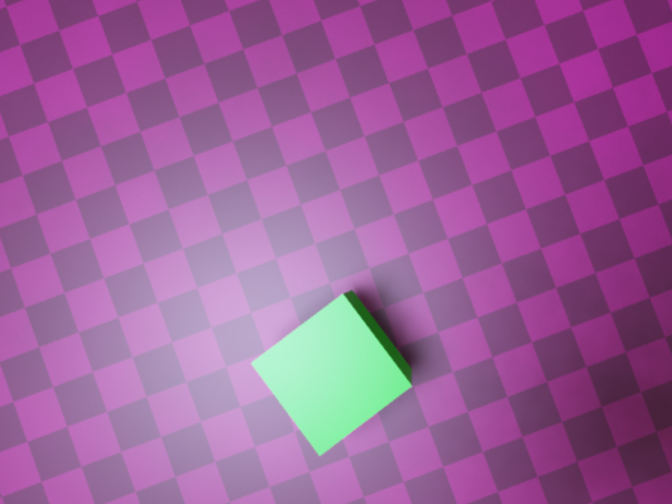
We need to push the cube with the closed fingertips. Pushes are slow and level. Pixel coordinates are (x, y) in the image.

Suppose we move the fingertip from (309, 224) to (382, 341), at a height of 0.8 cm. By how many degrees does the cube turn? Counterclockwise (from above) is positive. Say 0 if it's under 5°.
-59
